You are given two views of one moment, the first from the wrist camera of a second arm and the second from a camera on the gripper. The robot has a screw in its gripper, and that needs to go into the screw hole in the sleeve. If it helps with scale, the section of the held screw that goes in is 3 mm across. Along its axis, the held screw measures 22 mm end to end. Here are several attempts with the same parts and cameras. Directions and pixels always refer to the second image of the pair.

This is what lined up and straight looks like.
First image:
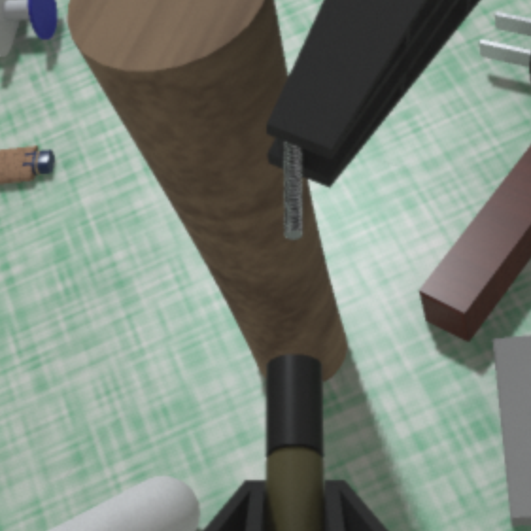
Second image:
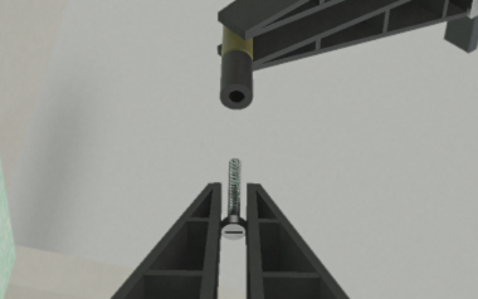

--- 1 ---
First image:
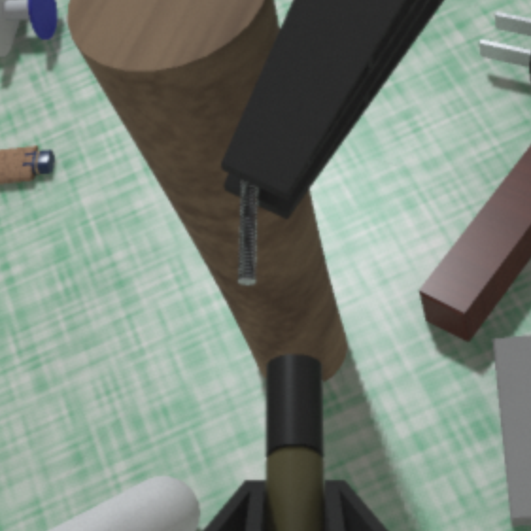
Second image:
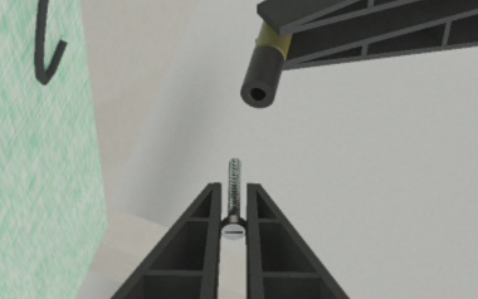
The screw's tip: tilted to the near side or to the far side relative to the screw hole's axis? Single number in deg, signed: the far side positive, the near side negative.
3
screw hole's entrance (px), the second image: (257, 94)
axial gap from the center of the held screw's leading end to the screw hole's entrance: 16.4 mm

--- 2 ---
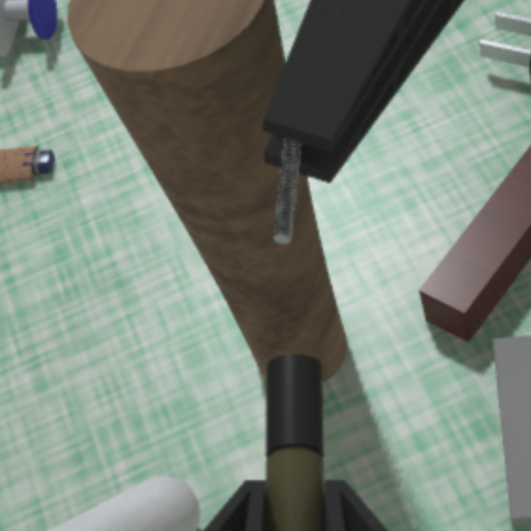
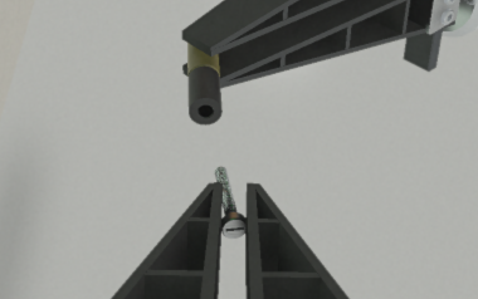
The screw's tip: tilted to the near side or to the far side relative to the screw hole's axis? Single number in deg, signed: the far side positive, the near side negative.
5
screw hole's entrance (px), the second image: (205, 111)
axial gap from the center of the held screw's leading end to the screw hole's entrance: 21.3 mm
